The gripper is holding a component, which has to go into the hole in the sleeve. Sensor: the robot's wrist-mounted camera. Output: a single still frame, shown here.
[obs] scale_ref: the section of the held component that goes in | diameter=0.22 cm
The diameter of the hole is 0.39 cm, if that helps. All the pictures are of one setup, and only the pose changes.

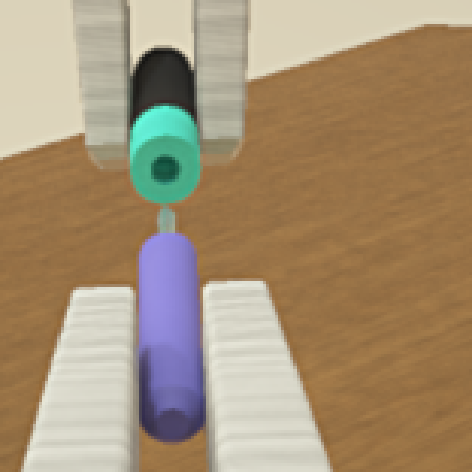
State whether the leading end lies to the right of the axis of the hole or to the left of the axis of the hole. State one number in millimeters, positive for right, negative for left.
0.0
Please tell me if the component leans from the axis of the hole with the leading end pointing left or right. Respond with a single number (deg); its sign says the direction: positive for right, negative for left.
0
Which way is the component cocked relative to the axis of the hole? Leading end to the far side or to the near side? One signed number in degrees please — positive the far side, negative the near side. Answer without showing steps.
0
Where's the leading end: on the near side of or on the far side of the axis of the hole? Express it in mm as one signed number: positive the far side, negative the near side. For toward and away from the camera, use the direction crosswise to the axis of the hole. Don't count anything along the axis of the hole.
0.0

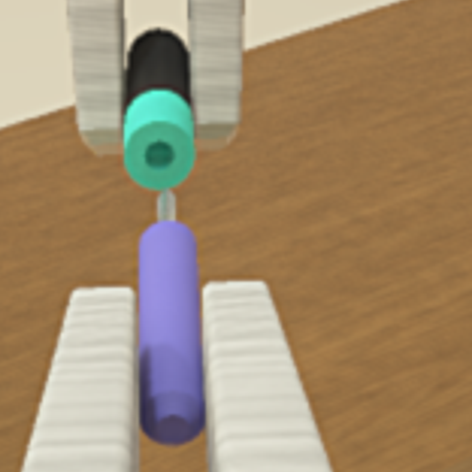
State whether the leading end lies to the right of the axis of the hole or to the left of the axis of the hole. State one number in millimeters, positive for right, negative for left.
0.8
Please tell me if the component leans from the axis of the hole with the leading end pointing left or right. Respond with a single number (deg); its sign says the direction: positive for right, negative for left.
0
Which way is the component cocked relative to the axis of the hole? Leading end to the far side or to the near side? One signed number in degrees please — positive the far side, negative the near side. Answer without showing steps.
-2
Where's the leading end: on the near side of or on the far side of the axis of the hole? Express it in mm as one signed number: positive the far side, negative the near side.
-0.2

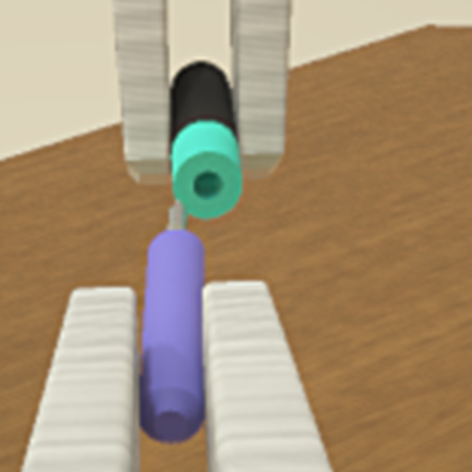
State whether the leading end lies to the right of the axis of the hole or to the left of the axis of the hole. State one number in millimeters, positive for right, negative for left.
-3.9
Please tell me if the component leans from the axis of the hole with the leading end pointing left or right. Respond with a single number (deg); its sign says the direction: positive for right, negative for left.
2
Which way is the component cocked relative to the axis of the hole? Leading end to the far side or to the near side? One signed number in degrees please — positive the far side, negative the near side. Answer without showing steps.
-1
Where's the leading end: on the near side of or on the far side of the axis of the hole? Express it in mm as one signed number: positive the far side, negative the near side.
-3.1

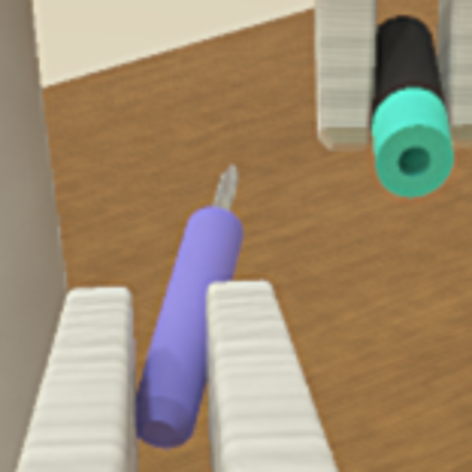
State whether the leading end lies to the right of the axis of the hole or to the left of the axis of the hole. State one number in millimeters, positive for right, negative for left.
-21.9
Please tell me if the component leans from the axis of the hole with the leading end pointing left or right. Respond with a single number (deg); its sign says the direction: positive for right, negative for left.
7
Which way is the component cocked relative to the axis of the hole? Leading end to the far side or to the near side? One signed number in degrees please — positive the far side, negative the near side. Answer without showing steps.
-4

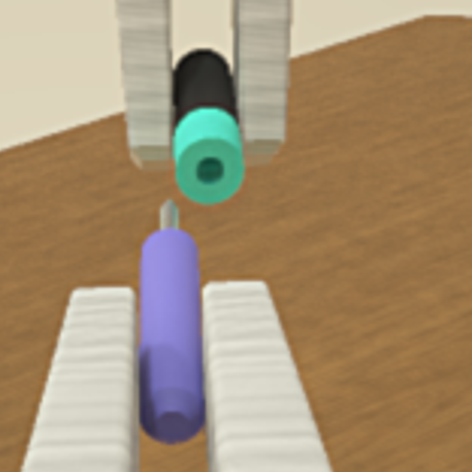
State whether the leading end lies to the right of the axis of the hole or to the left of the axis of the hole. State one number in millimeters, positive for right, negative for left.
-5.5
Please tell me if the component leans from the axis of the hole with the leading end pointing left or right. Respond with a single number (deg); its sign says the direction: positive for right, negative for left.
0
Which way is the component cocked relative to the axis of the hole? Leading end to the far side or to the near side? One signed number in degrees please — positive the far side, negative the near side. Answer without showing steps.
-1
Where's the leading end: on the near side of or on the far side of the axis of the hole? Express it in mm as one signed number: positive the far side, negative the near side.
-3.0

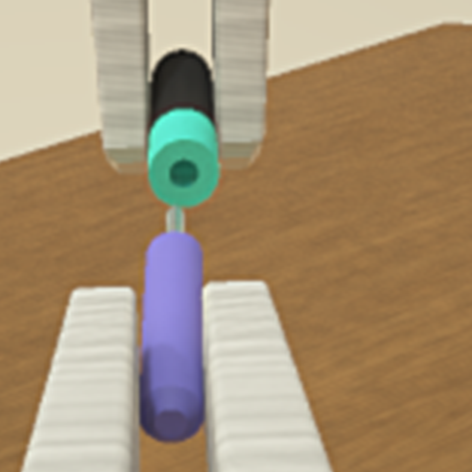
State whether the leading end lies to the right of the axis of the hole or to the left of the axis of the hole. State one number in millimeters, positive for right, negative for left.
-1.1
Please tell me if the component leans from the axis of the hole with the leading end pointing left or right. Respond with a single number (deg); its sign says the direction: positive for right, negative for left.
1
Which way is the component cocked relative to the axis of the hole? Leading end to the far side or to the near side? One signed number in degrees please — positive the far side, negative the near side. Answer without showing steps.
0
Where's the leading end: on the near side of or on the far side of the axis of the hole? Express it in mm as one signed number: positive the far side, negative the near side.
-0.3

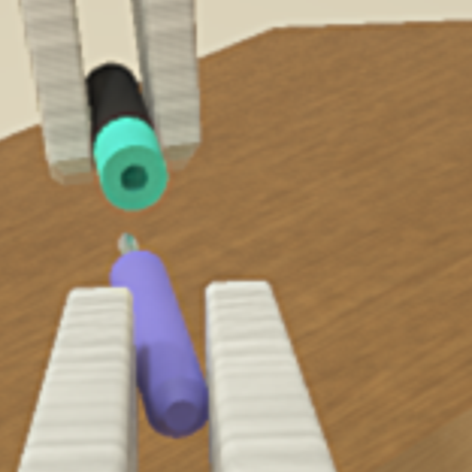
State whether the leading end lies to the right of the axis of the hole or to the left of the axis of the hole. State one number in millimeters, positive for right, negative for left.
-3.1
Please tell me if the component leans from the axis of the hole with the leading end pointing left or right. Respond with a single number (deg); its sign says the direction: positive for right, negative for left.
-1
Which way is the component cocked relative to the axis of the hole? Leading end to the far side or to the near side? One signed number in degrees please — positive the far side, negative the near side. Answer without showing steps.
4
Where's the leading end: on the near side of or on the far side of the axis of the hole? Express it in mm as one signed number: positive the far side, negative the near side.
-1.5

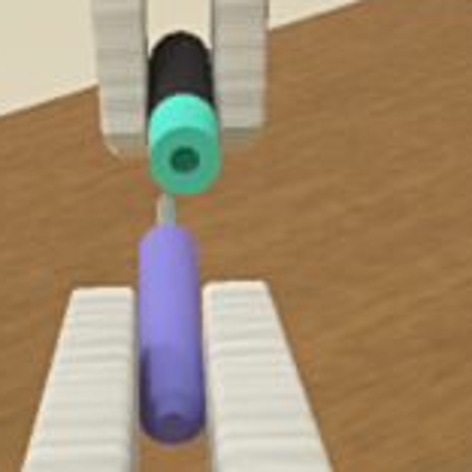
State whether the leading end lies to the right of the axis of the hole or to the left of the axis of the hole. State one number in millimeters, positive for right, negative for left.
-2.7
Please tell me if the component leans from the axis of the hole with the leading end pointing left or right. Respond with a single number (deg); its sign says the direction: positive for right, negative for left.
0
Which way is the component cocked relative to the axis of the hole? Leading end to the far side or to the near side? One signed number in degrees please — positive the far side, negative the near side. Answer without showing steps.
-1
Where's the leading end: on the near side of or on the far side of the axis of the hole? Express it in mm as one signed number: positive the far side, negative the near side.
-0.5
